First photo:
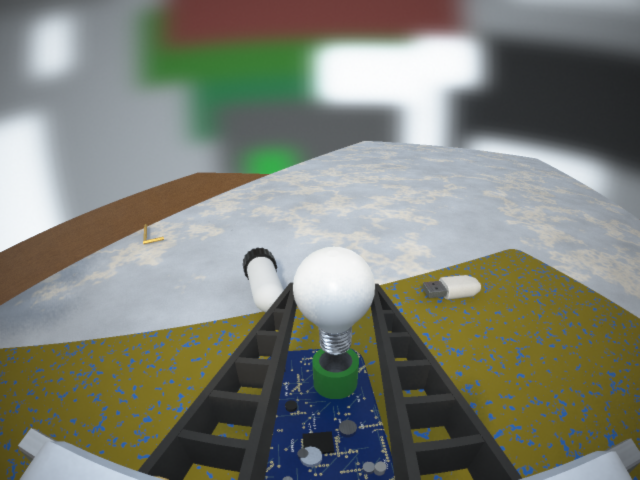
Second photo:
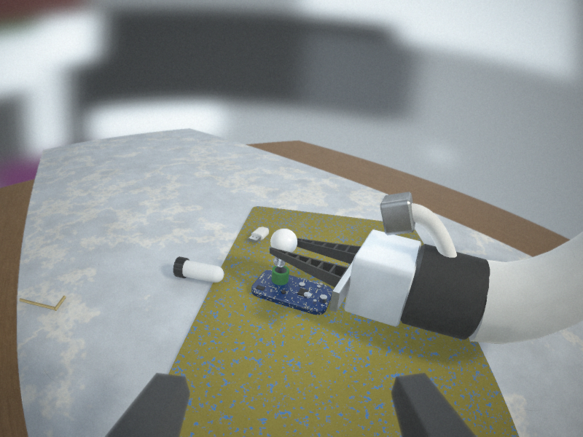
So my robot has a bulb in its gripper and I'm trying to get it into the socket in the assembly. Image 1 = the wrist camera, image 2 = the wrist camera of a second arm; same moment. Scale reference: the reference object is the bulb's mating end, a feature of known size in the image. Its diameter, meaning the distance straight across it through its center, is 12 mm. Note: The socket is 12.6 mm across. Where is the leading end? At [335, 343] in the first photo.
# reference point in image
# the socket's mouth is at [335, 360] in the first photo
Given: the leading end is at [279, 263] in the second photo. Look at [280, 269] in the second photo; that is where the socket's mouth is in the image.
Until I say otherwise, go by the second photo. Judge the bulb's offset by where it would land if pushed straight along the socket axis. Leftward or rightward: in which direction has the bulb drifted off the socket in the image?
Leftward

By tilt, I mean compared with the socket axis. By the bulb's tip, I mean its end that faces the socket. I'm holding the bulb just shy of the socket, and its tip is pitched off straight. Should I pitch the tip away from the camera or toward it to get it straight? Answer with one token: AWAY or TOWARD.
TOWARD

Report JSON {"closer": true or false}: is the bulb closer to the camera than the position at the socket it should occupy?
{"closer": false}

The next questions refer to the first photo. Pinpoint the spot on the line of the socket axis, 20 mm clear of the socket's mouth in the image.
[336, 319]

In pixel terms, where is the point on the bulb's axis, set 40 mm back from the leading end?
[332, 253]

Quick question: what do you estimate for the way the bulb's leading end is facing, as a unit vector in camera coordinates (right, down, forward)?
[0.05, 0.86, 0.51]

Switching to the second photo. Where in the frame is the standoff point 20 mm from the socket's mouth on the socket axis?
[282, 253]

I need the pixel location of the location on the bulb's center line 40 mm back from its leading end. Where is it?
[286, 230]

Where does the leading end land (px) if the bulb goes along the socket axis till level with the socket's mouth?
[278, 269]

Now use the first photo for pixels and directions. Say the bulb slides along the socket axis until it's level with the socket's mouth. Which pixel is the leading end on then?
[335, 356]
